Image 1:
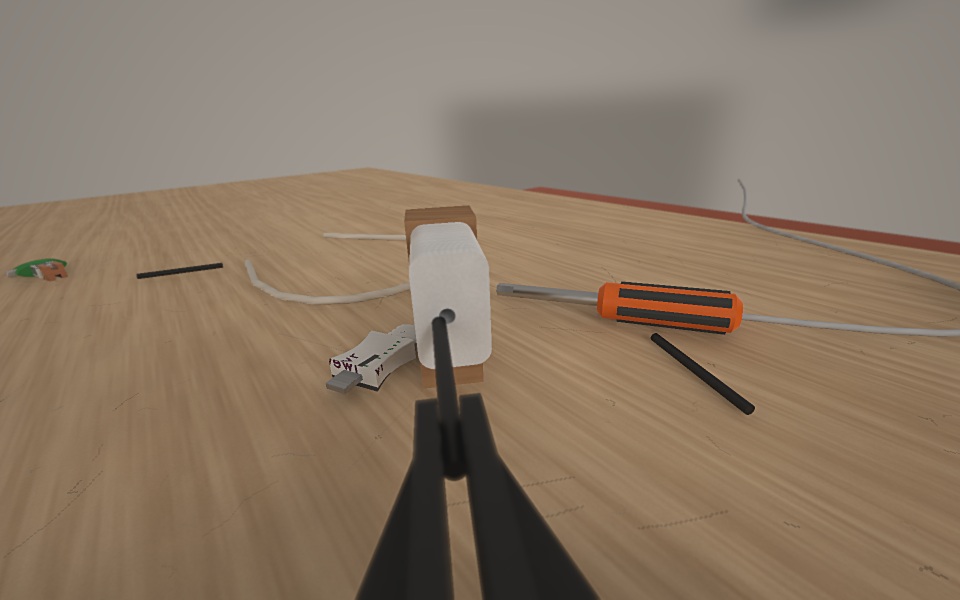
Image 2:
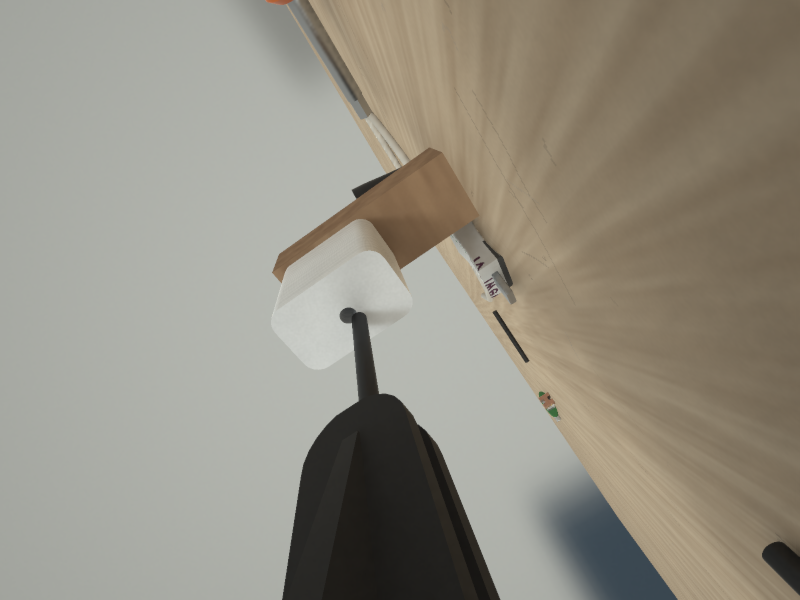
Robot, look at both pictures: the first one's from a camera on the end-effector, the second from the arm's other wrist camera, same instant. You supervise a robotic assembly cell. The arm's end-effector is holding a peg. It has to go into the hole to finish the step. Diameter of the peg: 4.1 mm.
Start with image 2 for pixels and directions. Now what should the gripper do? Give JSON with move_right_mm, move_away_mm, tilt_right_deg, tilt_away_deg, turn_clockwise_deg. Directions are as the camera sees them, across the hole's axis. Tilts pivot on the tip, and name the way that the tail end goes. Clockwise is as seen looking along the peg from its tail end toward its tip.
{"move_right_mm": -2.7, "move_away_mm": -1.2, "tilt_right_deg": 0, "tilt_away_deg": 0, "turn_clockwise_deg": 0}
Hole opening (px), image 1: (447, 316)
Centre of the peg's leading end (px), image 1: (439, 322)
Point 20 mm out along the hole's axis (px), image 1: (452, 351)
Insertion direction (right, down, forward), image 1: [-0.14, -0.39, 0.91]
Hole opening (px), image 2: (348, 315)
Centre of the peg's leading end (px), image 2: (359, 319)
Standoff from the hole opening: 0.0002 m
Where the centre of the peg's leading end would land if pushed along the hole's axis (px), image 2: (359, 318)
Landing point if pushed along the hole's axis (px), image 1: (438, 322)
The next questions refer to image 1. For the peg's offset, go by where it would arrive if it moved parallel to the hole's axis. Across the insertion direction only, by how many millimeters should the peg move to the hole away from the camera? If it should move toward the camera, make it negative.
-1.6 mm
